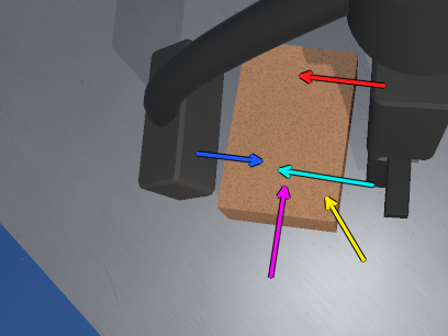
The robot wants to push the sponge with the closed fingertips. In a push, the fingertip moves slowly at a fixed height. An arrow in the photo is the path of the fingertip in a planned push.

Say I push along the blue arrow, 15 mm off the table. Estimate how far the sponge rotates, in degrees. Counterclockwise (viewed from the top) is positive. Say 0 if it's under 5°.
14
